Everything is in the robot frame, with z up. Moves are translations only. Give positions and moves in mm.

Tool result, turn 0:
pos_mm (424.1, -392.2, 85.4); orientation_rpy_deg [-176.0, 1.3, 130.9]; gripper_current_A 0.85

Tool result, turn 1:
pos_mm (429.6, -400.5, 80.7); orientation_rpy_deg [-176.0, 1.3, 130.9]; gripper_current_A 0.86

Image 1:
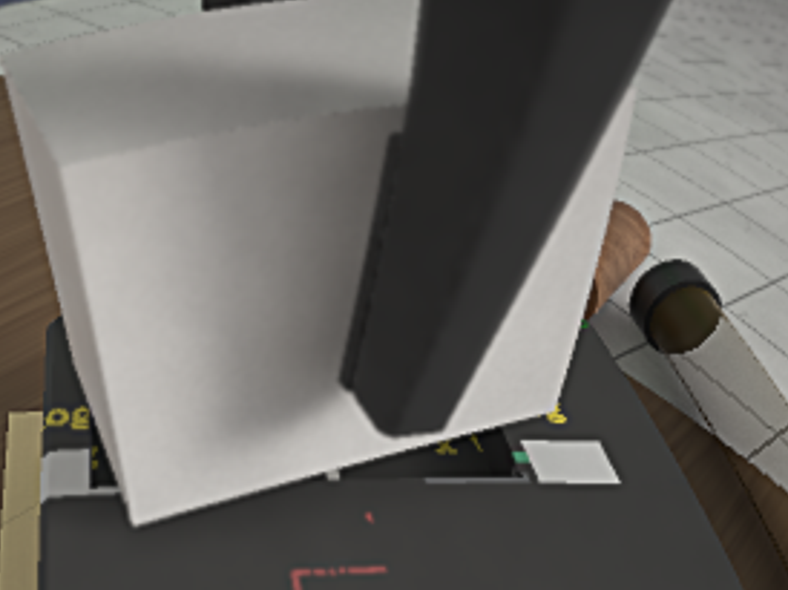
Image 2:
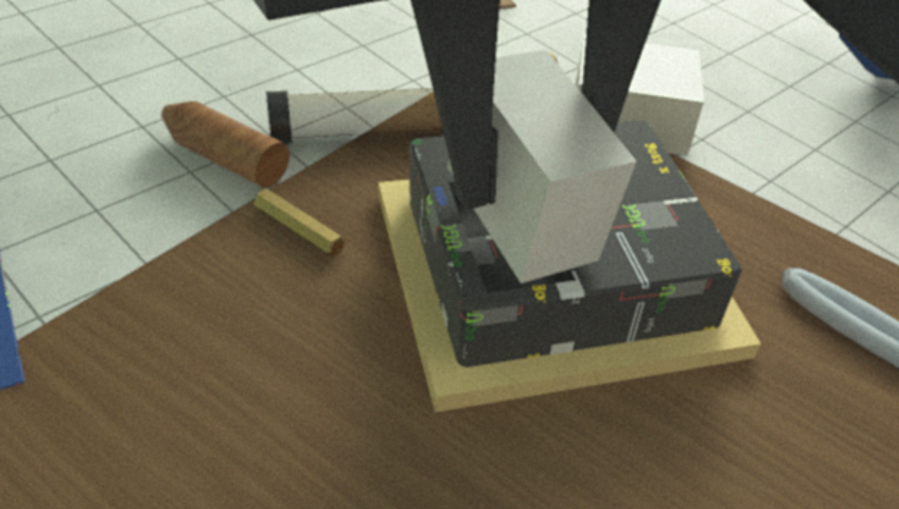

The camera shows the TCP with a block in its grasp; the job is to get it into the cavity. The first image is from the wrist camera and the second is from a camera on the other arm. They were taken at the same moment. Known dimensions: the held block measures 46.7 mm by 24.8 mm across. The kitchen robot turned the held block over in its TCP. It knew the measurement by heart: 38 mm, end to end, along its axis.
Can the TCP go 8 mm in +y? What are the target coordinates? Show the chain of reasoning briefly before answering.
Now at (429.6, -400.5, 80.7)
Move by (0.0, 8.0, 0.0)
x: 429.6 + 0.0 = 429.6
y: -400.5 + 8.0 = -392.5
z: 80.7 + 0.0 = 80.7
So: (429.6, -392.5, 80.7)
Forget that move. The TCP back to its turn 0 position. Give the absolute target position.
(424.1, -392.2, 85.4)
